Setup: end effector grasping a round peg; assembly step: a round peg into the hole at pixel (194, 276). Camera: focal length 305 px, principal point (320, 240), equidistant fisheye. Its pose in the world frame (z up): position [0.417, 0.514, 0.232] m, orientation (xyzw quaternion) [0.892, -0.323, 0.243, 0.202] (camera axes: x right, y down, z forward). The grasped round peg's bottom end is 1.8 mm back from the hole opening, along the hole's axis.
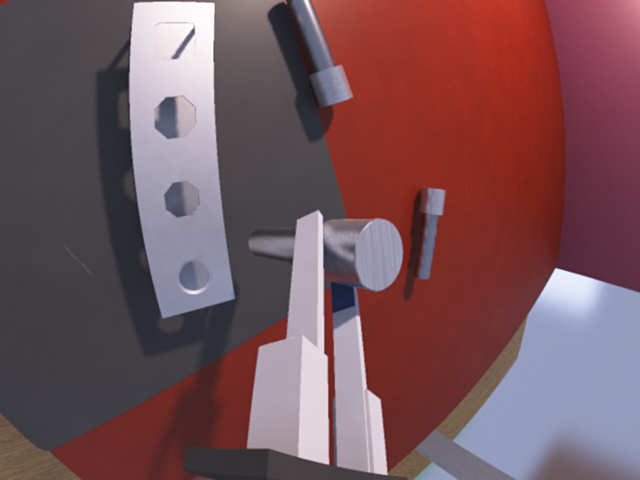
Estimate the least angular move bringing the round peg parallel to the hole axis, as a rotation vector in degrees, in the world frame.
[6, -8, 0]
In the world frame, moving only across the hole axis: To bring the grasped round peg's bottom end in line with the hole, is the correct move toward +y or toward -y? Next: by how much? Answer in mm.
+y, 15.9 mm
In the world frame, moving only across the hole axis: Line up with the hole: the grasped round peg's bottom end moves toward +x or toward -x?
-x
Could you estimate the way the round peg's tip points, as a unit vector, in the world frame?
[-0.13, -0.10, -0.99]
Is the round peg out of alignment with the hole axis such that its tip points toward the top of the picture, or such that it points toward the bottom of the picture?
down
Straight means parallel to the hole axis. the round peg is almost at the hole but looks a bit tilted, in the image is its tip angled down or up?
its tip is angled down.
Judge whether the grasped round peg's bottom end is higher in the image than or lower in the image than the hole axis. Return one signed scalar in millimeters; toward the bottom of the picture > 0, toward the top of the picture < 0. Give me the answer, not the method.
-16.8
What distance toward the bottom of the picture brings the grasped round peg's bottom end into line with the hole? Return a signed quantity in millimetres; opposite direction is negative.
16.8
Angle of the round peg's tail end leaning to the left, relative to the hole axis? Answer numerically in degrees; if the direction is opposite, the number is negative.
-3
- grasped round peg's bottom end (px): (261, 242)
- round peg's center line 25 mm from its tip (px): (278, 244)
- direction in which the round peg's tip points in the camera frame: [-0.60, -0.04, 0.80]
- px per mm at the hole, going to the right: 1.4
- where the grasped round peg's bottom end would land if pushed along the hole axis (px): (260, 242)
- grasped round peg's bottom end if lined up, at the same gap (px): (195, 277)
